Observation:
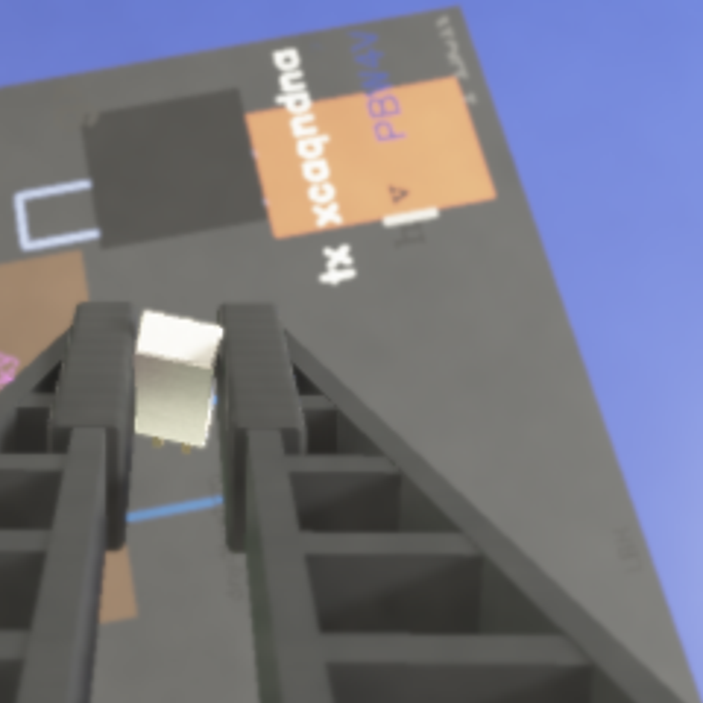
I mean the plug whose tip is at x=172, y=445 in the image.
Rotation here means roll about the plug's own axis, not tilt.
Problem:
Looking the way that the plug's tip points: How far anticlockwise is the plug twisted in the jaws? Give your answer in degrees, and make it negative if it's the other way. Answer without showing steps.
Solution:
-12

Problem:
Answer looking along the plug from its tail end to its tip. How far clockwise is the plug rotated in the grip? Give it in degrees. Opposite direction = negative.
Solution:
+12

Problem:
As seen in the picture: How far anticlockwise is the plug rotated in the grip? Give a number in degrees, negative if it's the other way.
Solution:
-12
